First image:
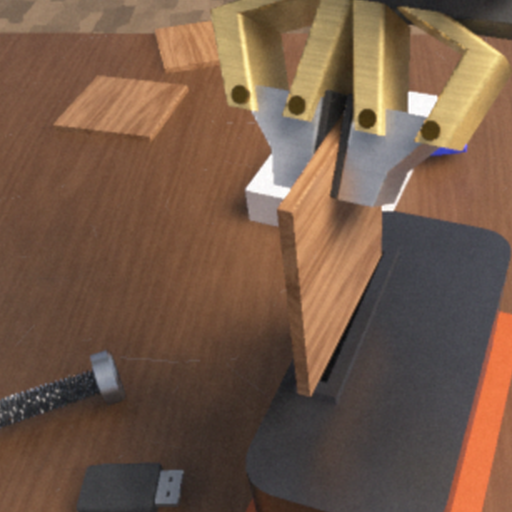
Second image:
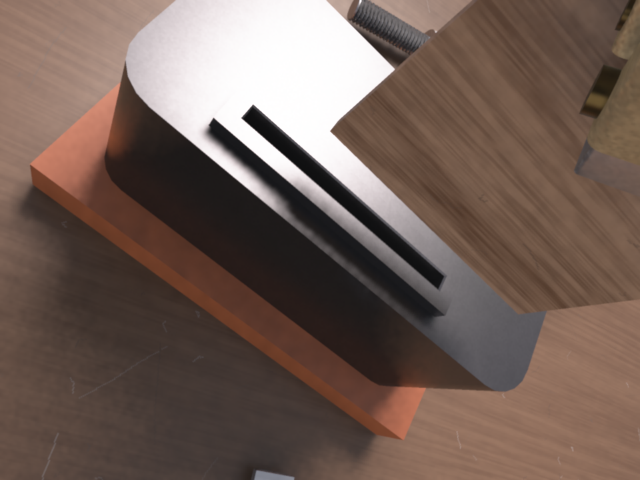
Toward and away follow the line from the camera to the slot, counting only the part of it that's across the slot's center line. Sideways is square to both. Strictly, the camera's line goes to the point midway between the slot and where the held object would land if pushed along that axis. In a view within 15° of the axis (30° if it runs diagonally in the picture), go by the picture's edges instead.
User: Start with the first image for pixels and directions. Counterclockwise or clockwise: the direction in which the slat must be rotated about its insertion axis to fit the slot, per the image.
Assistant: counterclockwise

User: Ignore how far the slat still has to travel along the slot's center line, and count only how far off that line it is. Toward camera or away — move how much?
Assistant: 15.1 mm away from the camera.

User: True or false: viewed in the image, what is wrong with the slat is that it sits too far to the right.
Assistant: False

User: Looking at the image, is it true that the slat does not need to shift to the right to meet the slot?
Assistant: No

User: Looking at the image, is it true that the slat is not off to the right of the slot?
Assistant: Yes
